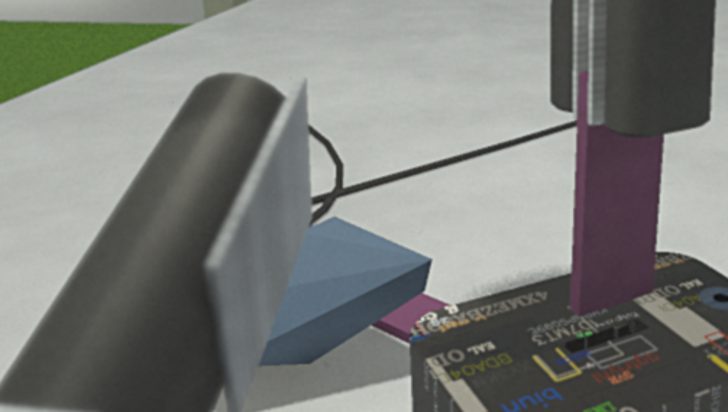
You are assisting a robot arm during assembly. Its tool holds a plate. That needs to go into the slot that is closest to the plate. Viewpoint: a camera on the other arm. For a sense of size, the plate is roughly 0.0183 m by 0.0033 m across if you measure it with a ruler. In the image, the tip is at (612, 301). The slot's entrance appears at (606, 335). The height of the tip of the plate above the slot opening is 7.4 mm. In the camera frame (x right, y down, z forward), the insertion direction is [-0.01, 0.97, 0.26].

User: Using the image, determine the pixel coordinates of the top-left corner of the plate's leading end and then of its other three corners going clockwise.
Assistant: (569, 309), (642, 286), (653, 293), (579, 318)
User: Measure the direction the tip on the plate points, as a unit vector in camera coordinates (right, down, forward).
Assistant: [-0.02, 0.96, 0.28]
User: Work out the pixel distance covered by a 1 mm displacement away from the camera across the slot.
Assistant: 2.8
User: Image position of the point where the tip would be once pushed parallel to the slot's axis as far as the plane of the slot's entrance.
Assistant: (610, 334)
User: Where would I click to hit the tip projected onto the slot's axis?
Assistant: (607, 302)
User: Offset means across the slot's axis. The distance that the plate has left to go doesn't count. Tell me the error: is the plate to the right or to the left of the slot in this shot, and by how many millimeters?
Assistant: To the right, 1.0 millimeters
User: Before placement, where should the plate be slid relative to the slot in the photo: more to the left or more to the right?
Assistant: It should be slid more to the left.
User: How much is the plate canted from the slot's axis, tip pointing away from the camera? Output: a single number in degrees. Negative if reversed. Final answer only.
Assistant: 1
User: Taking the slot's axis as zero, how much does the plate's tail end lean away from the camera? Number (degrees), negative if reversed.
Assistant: -1
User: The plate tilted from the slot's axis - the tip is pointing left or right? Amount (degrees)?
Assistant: left, 1°
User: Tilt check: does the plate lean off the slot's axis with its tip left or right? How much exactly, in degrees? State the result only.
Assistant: left, 1°
